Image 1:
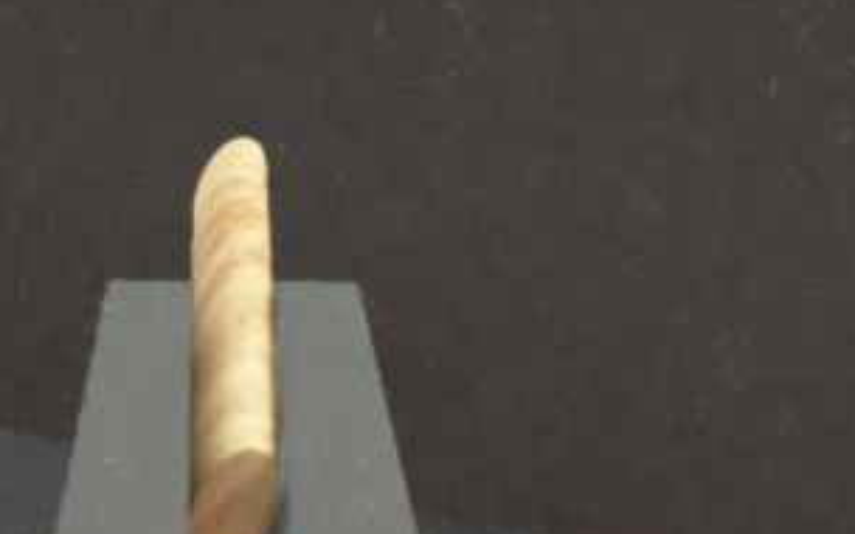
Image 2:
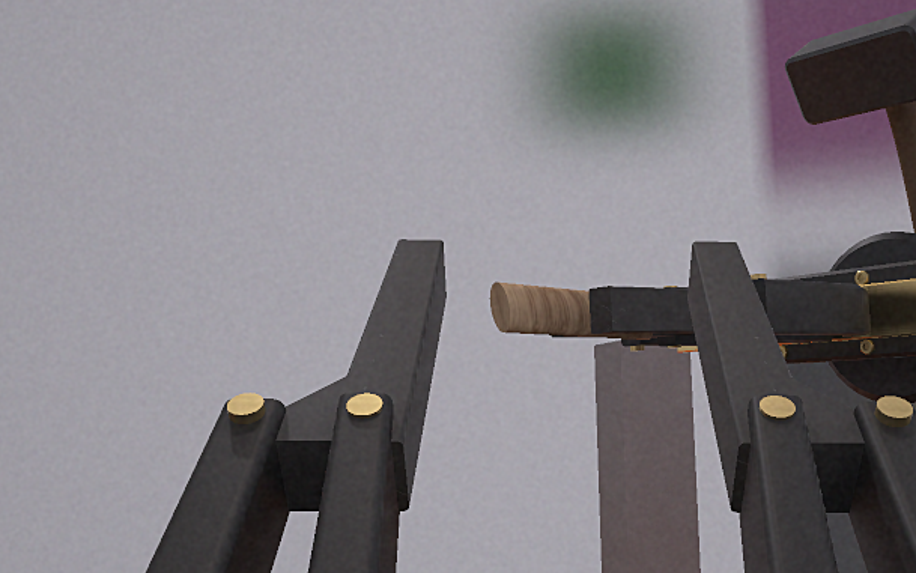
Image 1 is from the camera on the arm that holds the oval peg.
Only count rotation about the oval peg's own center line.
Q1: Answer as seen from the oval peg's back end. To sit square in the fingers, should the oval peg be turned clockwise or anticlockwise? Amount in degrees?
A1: anticlockwise, 17°
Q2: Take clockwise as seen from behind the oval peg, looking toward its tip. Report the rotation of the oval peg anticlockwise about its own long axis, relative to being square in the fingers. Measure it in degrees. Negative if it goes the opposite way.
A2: -17
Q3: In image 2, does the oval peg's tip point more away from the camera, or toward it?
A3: toward
